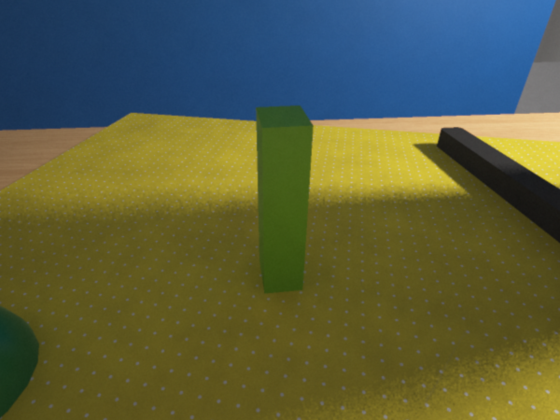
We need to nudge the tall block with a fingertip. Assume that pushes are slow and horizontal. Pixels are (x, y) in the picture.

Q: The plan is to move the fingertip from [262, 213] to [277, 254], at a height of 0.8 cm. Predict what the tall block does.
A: It slides along with almost no turn.
